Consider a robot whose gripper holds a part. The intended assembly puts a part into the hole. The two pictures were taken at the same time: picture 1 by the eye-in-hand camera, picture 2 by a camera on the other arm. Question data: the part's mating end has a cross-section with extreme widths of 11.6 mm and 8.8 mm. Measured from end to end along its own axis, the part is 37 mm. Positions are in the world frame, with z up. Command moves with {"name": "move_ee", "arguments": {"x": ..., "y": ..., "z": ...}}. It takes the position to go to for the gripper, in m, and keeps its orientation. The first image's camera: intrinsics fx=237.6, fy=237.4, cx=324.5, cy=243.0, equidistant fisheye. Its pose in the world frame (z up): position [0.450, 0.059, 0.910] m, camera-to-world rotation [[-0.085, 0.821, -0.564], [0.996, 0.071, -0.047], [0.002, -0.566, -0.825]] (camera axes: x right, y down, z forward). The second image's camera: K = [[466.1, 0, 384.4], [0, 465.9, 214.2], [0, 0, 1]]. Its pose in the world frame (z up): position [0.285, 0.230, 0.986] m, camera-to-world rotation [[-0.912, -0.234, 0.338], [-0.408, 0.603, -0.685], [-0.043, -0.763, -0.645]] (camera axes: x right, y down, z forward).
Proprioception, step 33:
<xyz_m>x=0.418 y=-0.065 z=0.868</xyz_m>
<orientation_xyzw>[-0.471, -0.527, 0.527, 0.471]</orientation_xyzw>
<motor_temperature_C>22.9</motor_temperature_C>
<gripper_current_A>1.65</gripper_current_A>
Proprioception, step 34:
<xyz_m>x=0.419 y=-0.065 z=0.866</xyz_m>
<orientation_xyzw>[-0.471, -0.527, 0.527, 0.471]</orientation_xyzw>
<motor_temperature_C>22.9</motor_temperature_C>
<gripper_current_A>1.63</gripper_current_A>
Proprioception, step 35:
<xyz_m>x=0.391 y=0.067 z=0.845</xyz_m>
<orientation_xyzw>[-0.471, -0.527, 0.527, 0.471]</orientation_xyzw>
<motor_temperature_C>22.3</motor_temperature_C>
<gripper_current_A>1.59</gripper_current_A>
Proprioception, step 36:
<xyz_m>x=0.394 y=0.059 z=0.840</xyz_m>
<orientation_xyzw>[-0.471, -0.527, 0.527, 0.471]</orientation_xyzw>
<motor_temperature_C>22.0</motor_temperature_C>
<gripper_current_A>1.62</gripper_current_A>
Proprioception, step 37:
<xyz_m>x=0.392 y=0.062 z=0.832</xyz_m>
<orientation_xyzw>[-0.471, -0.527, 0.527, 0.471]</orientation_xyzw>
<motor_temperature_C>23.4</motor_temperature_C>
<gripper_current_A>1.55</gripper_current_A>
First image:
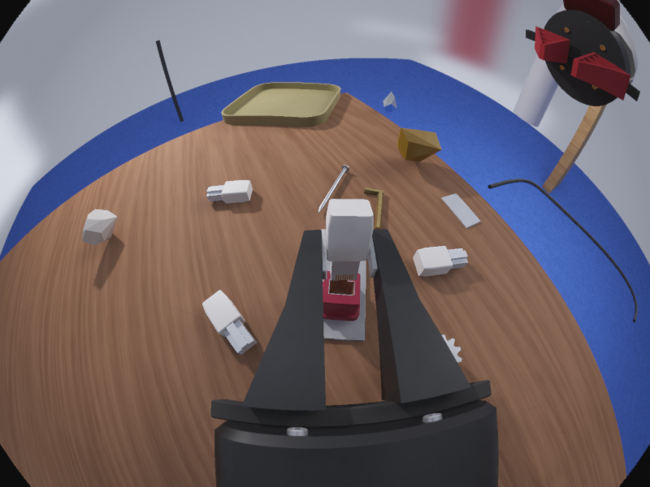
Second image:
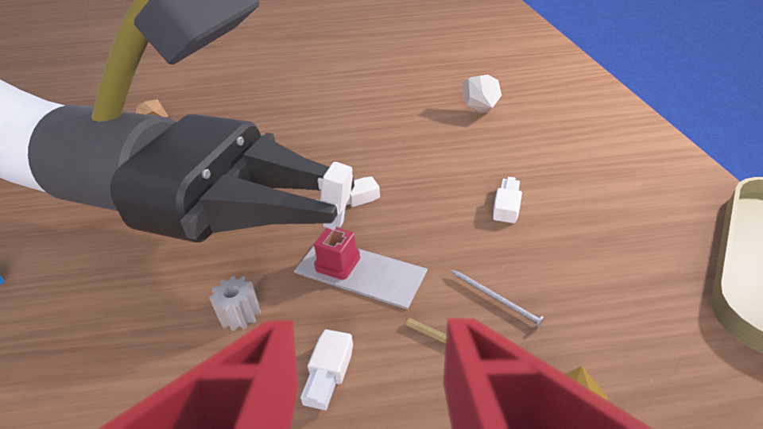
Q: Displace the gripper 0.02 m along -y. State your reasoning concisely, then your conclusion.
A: Now at x=0.392 y=0.062 z=0.832
Move by x=0.000 y=-0.020 z=0.000
x: 0.392 + 0.000 = 0.392
y: 0.062 - 0.020 = 0.042
z: 0.832 + 0.000 = 0.832
Answer: {"name": "move_ee", "arguments": {"x": 0.392, "y": 0.042, "z": 0.832}}
